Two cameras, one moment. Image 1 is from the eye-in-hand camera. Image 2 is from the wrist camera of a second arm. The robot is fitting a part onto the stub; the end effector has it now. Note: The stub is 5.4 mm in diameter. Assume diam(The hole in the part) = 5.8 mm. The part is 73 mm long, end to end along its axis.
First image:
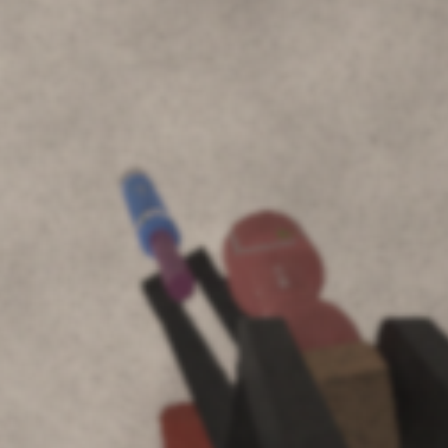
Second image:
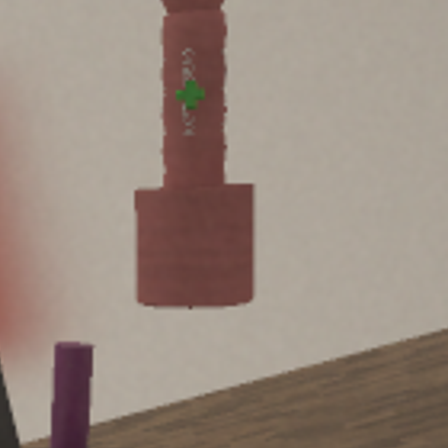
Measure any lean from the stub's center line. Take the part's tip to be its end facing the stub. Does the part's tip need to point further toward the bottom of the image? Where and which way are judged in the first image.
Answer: Yes
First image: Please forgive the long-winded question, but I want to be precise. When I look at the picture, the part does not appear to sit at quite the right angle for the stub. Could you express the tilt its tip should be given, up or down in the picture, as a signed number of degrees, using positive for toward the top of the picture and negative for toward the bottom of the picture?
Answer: -3.6°
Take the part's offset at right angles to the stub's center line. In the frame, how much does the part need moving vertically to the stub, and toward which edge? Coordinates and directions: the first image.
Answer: 8 mm, toward the bottom edge
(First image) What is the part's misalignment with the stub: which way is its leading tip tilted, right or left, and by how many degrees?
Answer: Right, 3.0 degrees
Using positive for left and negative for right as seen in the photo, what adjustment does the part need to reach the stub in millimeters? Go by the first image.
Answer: +14 mm
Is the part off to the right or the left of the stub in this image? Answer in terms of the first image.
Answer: The right
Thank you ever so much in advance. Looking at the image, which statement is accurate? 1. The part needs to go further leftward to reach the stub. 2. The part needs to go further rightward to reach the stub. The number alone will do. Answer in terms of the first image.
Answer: 1
